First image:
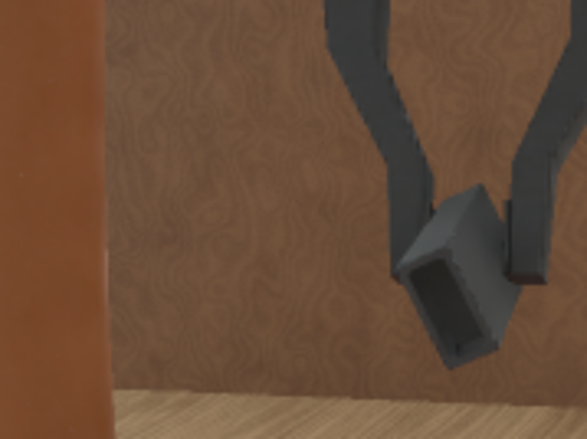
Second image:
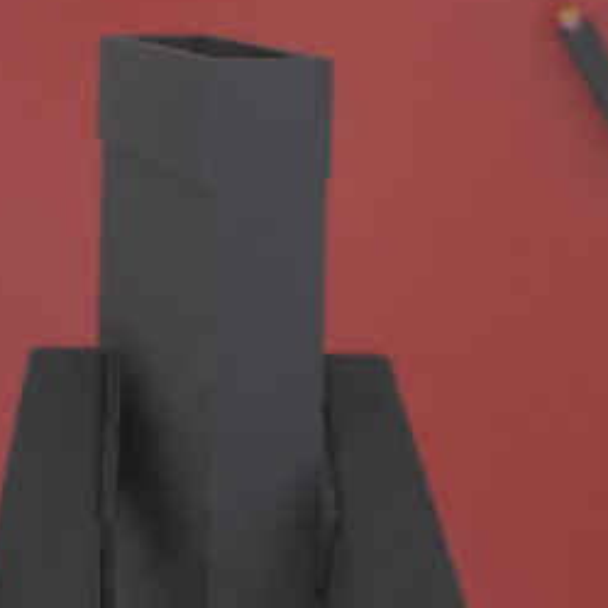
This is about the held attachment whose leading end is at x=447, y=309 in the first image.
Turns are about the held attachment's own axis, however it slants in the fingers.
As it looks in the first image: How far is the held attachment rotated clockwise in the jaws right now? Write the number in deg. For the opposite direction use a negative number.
-24
